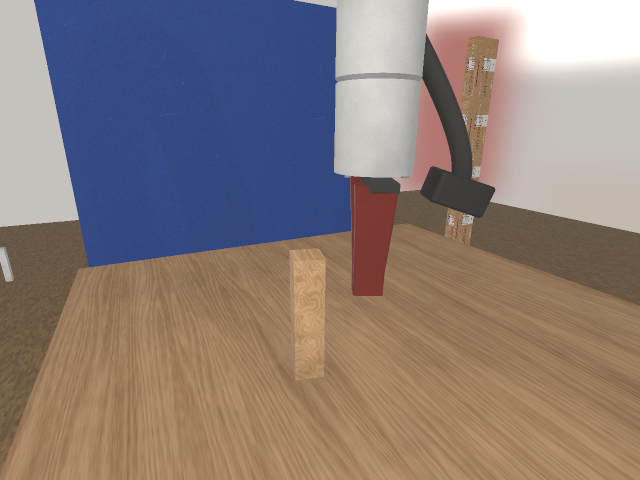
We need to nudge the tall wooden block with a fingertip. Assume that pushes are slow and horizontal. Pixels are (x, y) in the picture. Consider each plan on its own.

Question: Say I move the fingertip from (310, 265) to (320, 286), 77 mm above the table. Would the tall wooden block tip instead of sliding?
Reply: Yes.

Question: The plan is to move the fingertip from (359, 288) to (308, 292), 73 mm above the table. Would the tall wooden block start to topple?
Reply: Yes.
